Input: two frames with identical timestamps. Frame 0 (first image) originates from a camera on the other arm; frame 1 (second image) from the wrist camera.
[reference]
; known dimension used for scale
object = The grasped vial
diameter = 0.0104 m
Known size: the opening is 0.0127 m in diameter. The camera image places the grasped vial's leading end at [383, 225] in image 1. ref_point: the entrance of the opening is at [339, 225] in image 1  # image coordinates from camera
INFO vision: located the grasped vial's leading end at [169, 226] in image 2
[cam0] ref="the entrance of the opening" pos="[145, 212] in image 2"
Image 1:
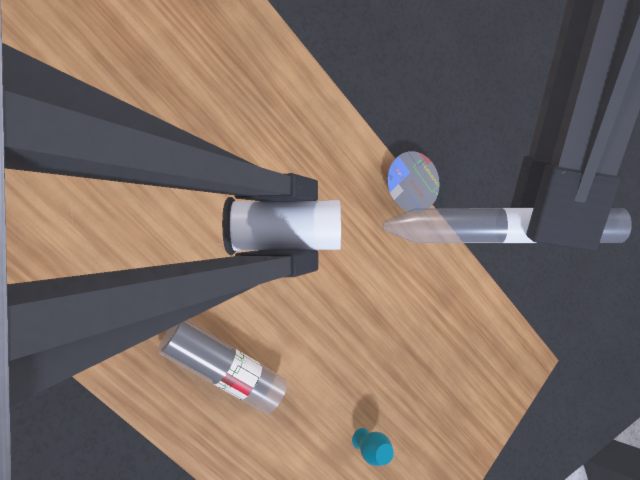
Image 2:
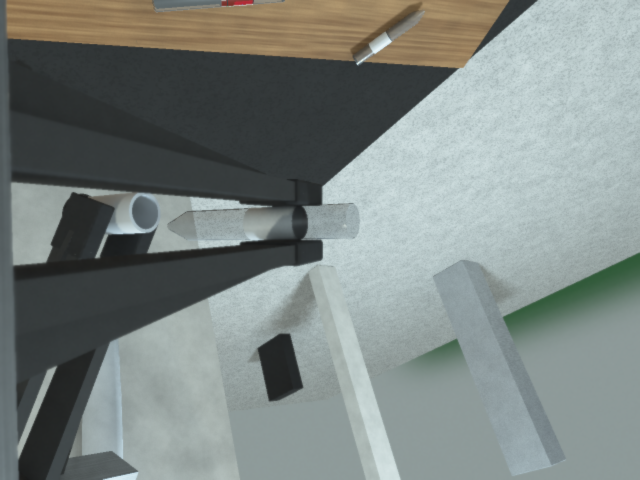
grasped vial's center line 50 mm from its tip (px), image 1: [549, 225]
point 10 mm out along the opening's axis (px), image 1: [371, 224]
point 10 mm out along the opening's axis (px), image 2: [165, 210]
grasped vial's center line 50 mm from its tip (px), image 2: [290, 222]
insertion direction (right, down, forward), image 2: [-0.89, 0.03, 0.45]
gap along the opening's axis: 12.9 mm
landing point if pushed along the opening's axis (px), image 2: [143, 227]
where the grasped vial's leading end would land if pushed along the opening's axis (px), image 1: [340, 226]

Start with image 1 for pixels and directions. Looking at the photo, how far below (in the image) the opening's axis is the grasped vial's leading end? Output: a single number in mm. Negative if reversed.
0.3

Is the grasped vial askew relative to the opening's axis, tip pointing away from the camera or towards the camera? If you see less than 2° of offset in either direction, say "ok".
ok

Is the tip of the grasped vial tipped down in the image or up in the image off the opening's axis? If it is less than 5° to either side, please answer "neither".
neither

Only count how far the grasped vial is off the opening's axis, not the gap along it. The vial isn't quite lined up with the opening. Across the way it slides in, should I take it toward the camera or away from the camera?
away

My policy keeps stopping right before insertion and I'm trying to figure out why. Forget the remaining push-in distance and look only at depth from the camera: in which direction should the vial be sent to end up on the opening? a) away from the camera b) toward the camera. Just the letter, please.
a

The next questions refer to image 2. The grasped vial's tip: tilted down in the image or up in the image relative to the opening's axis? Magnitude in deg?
up, 1°

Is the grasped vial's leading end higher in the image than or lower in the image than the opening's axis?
lower

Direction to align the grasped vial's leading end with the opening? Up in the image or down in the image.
up
